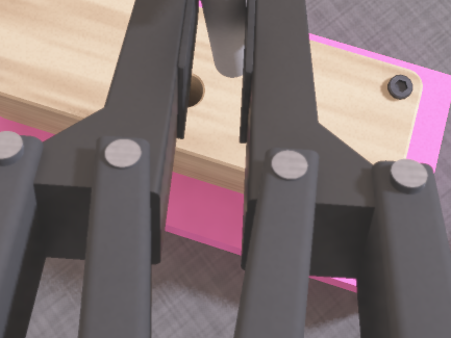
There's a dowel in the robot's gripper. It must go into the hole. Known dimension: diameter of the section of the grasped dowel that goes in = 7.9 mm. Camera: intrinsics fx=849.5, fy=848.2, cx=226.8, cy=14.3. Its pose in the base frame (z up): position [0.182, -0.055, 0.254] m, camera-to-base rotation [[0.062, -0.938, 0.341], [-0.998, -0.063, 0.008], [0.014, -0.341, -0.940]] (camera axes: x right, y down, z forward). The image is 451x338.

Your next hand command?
Swing the dowel's upper end 4° right and 4° down in the image, pivoting on its tip. Move the dowel 11 mm left and 1 mm up in the image. Then slide it straight in.
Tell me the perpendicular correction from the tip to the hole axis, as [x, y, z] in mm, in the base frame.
[0.3, 10.7, 0.0]
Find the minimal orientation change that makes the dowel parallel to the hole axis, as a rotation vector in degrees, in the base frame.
[5, -4, 0]
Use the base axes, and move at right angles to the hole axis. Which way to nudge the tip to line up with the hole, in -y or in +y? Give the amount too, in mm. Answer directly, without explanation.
+y, 11 mm
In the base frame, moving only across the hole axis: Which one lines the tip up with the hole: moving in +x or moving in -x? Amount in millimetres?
0 mm
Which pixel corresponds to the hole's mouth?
(186, 90)
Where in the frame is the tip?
(232, 60)
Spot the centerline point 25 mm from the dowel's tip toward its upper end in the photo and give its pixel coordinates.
(225, 10)
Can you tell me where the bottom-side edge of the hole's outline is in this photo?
(185, 107)
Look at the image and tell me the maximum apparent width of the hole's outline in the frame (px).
34 px
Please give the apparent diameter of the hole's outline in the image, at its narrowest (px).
33 px
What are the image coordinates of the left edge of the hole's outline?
(168, 90)
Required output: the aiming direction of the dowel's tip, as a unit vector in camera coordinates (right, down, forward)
[0.06, 0.41, 0.91]
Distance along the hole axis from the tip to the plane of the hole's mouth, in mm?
Unclear from nearly end-on: about 21 to 42 mm. A side view would help.
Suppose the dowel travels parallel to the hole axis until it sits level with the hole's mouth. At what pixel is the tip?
(230, 94)
